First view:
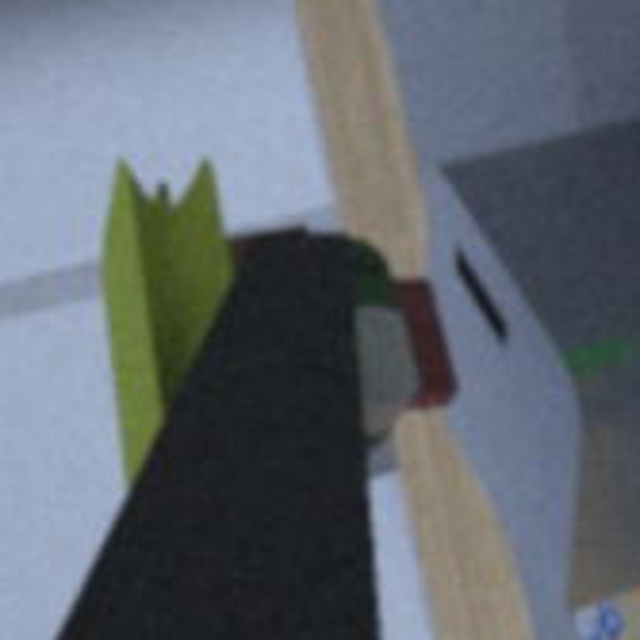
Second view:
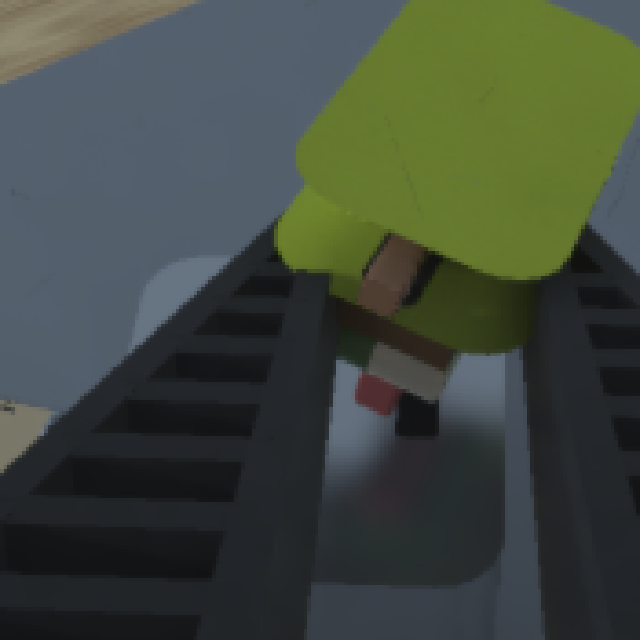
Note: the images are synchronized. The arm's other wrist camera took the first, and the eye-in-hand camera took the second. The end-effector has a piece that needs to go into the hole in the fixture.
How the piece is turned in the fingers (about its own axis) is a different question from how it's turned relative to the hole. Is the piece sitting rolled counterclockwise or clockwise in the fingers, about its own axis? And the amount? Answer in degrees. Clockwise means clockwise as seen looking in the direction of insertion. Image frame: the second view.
clockwise, 19.8°
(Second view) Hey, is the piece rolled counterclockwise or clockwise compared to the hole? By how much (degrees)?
clockwise, 19.1°
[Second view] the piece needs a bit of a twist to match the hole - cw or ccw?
ccw
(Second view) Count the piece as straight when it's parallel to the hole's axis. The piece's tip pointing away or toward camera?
toward
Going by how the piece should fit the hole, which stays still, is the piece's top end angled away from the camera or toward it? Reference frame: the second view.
The top end is angled 2.1 degrees away from the camera.
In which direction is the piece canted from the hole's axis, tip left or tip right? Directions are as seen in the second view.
left
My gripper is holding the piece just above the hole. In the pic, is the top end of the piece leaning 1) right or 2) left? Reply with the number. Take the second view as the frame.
1
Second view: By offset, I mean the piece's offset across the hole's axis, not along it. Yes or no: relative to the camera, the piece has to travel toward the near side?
No
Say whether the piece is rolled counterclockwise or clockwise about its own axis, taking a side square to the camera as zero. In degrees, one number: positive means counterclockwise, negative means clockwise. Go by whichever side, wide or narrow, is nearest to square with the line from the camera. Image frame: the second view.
-7.2
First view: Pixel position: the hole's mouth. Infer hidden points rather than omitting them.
[479, 295]
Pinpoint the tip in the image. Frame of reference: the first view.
[439, 341]
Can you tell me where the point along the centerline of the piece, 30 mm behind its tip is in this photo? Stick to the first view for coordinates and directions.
[205, 354]
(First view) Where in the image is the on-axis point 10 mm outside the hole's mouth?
[407, 315]
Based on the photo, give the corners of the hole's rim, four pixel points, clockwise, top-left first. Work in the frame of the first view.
[455, 240], [507, 324], [506, 353], [455, 269]
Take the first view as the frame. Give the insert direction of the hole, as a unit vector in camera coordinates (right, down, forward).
[0.94, -0.24, 0.26]
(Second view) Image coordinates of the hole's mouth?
[419, 381]
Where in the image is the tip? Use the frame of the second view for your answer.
[395, 365]
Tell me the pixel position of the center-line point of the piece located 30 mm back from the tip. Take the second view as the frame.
[464, 175]
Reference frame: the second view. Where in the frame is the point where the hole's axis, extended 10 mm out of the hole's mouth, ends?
[419, 327]
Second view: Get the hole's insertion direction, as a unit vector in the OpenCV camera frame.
[0.00, 0.67, 0.74]
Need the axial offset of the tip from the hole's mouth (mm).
7.0 mm
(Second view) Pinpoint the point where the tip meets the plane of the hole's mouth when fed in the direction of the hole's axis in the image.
[396, 402]
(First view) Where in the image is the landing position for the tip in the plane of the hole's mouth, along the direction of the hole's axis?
[489, 327]
